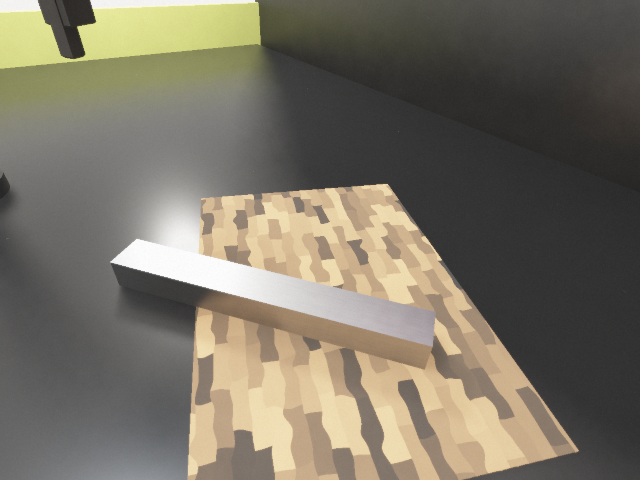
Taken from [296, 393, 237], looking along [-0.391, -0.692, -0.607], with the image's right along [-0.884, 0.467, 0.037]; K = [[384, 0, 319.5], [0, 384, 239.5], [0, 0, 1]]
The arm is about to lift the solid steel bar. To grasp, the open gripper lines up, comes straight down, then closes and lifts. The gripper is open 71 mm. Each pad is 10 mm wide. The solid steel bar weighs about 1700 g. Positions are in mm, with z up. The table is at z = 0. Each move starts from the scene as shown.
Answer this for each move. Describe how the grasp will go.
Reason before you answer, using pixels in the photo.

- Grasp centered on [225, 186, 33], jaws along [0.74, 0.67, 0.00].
Open fingertips: [243, 310] and [285, 250]
Their height above the table: 33 mm
Way in: clear.
Between the pads: nothing. They close 7 mm short of it.
Answer: The fingers miss it, and close on air.

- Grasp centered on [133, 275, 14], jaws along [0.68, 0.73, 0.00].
Open fingertips: [427, 376] and [431, 300]
Their height above the table: 14 mm
Way in: clear.
The fingers overlap it by 12 mm from their tips.
Width at the pads: 32 mm
Once gripped, the pads press on it head-on.
Weight: about 1700 g
Center of mass: [265, 297], 128 mm horizontally from the middle of where it's gripped
That's more twist than the pads can resist.
Answer: It swings in the fingers, since they grip too far from its center of mass.
